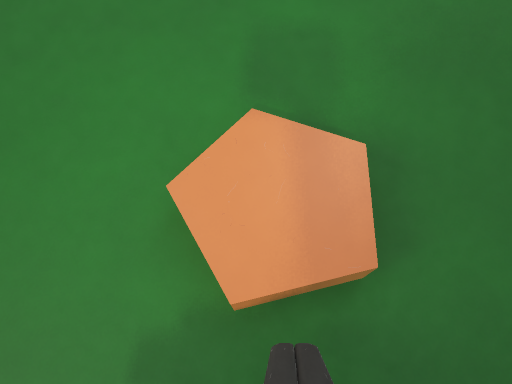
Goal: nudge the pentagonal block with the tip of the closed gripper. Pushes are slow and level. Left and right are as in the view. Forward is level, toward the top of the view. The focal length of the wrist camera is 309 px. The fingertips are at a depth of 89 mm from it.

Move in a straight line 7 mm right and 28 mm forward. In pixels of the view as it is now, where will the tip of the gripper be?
(311, 252)

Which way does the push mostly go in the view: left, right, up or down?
up

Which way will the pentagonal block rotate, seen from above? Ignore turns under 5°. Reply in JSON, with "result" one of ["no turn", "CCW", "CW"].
{"result": "CCW"}

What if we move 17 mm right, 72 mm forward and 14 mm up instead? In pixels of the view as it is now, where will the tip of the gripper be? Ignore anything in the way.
(335, 119)

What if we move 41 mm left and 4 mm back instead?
(148, 364)
